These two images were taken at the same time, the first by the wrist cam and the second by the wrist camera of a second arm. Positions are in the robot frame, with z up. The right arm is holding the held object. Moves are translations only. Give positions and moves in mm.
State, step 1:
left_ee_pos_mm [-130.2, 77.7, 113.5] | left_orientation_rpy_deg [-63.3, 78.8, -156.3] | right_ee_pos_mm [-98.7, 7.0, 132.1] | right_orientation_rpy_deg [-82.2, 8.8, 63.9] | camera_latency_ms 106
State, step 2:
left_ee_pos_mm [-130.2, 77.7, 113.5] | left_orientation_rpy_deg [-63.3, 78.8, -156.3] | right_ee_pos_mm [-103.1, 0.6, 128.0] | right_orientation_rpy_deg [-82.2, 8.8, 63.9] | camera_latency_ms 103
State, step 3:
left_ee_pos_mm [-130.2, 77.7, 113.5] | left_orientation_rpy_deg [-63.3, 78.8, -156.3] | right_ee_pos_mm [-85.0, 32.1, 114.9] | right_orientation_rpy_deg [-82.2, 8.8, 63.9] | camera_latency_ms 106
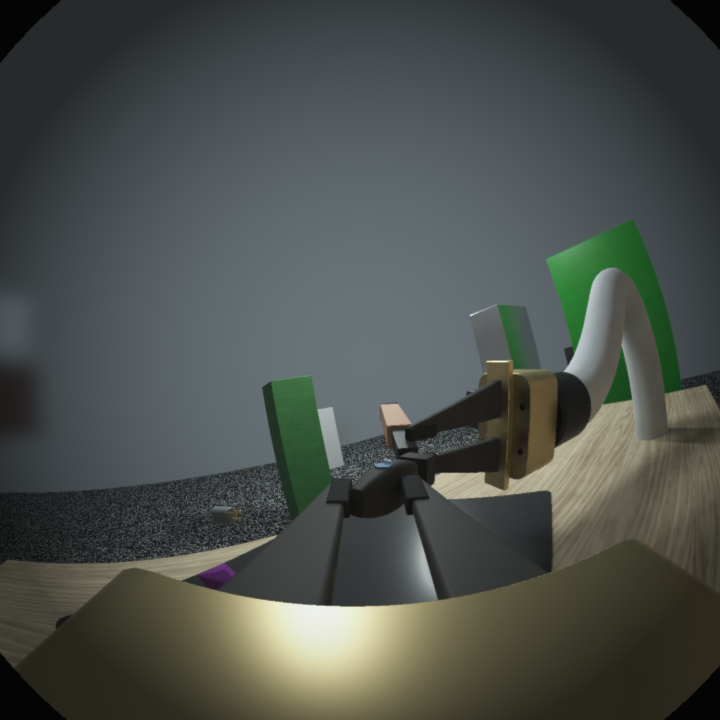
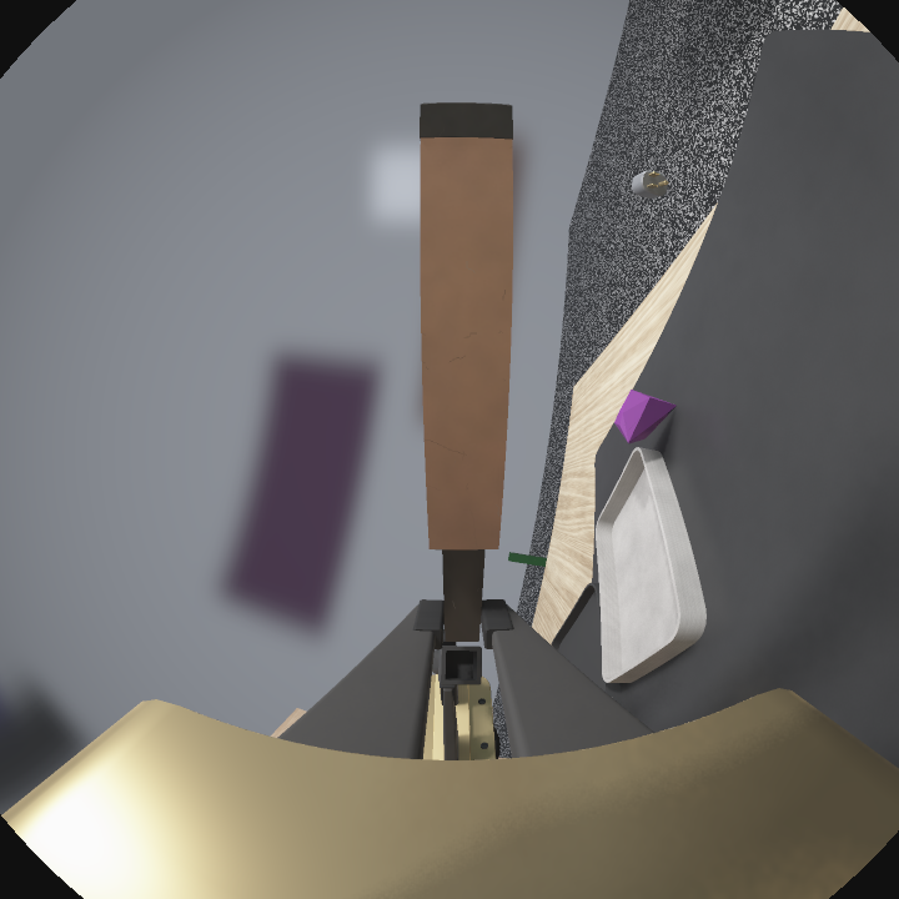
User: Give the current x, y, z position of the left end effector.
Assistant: [-130.2, 77.7, 113.5]
